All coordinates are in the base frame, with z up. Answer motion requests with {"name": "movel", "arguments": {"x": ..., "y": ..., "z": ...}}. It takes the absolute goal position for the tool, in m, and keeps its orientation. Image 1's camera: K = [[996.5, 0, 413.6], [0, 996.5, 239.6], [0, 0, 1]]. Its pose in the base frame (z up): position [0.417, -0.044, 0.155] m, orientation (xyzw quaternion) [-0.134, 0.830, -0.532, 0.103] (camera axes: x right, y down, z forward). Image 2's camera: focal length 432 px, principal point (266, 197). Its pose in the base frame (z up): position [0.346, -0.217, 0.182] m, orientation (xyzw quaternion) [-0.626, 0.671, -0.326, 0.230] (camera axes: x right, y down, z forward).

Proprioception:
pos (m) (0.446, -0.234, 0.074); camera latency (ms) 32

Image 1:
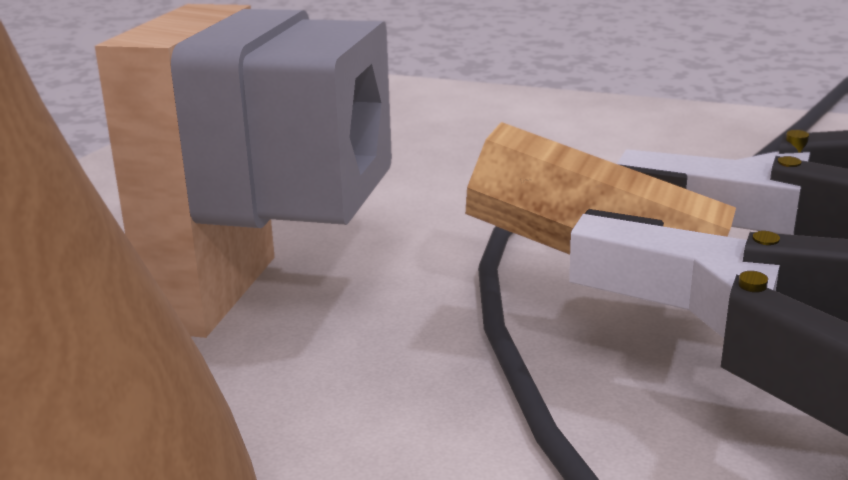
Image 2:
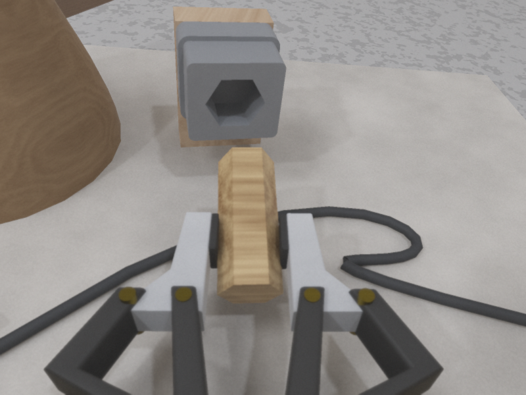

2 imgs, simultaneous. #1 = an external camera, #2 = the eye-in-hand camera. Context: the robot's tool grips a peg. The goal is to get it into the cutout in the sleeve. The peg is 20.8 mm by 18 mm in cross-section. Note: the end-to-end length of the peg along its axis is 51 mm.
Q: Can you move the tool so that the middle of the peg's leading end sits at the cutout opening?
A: {"name": "movel", "arguments": {"x": 0.471, "y": -0.231, "z": 0.084}}
